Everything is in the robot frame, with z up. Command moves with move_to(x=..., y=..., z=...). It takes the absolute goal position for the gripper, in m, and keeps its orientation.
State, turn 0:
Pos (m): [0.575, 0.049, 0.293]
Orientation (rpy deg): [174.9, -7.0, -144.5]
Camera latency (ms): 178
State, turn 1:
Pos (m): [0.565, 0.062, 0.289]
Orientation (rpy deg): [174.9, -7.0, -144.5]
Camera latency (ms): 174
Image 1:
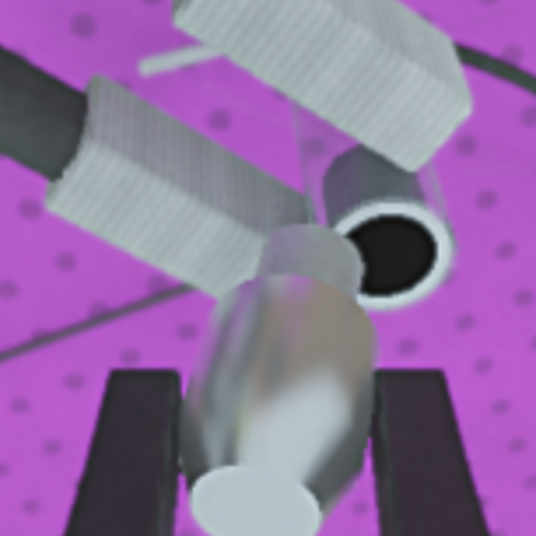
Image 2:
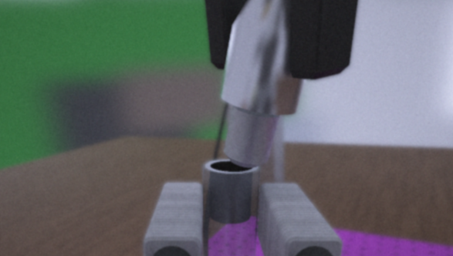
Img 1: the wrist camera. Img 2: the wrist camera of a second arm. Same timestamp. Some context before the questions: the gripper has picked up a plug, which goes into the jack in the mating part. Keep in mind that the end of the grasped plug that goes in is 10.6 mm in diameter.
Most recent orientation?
[174.9, -7.0, -144.5]
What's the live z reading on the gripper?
0.289 m
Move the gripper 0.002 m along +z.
move_to(x=0.565, y=0.062, z=0.291)
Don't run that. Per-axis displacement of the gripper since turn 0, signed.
[-0.010, 0.013, -0.004]
